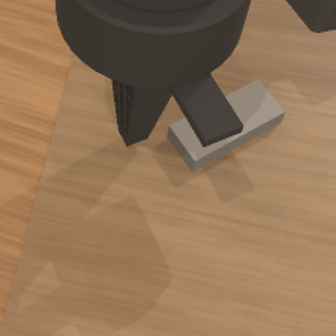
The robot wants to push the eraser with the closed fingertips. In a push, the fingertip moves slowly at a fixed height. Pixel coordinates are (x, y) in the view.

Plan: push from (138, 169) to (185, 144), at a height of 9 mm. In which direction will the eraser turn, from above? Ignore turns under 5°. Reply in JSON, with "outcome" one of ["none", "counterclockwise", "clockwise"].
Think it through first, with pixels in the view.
In the view, it goes mostly right.
The center of mass is at (225, 124).
The push's line passes through the center of mass.
Pushing right, through the center of mass, slides it with almost no turn.
Answer: {"outcome": "none"}
